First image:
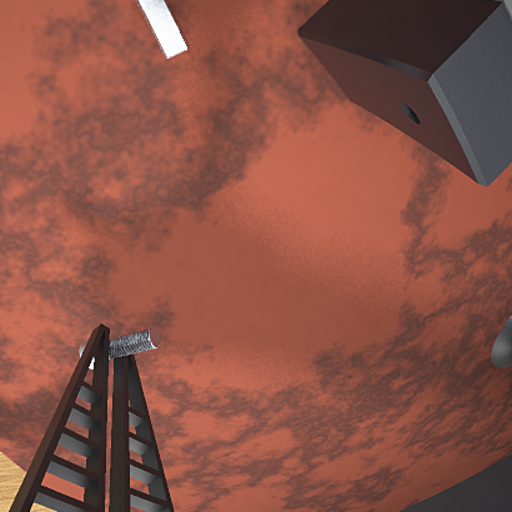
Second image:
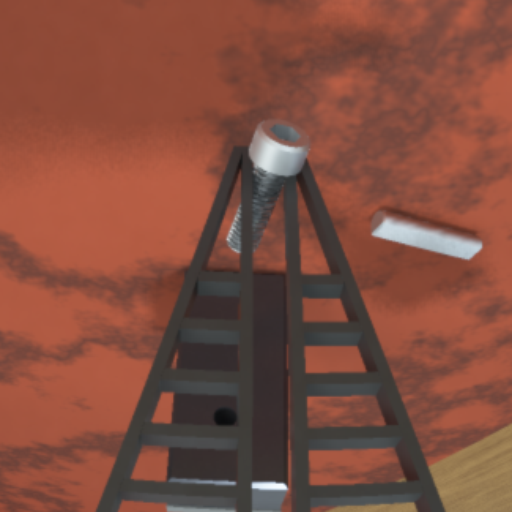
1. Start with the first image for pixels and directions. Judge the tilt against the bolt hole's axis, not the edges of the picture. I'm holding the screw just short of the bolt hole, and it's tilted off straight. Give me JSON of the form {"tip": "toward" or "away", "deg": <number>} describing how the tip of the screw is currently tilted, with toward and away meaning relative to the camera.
{"tip": "toward", "deg": 5}

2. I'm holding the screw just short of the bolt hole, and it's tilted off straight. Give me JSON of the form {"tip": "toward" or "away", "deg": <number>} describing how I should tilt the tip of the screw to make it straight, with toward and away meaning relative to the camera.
{"tip": "away", "deg": 5}

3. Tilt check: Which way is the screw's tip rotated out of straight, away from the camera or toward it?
The tip is rotated 5° toward the camera.

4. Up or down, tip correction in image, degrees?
Up 20°
